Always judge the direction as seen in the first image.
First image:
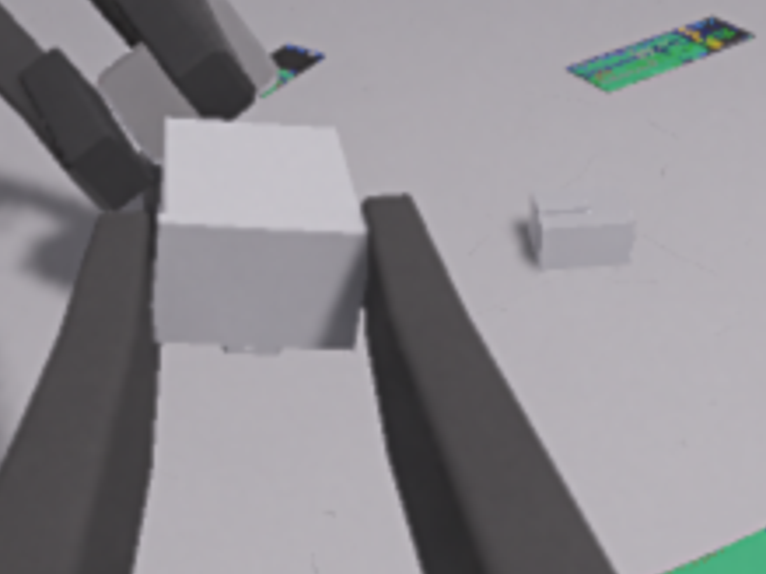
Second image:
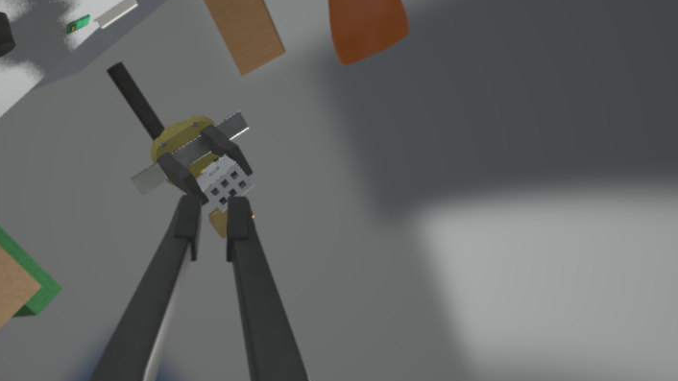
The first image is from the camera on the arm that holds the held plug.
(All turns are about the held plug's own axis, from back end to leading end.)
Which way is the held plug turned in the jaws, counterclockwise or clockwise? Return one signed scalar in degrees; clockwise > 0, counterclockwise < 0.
9
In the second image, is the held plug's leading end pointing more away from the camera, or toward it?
toward
